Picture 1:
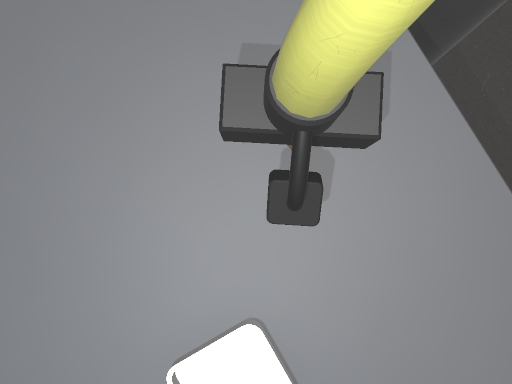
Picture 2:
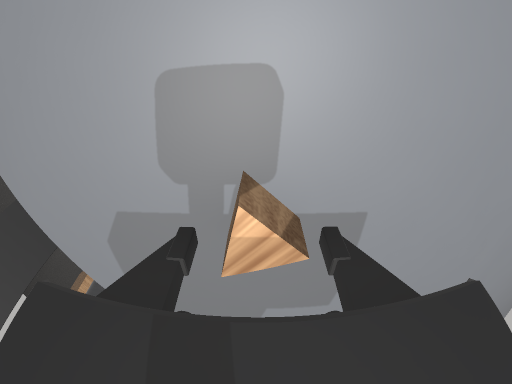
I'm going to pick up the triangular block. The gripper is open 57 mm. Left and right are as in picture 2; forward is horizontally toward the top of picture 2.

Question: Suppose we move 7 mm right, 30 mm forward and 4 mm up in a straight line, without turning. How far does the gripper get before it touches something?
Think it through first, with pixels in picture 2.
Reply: Path of the gripper's tip: (258, 236) to (276, 180)
Height above the table: 14 mm to 18 mm
Nothing is in the way.
Answer: All the way
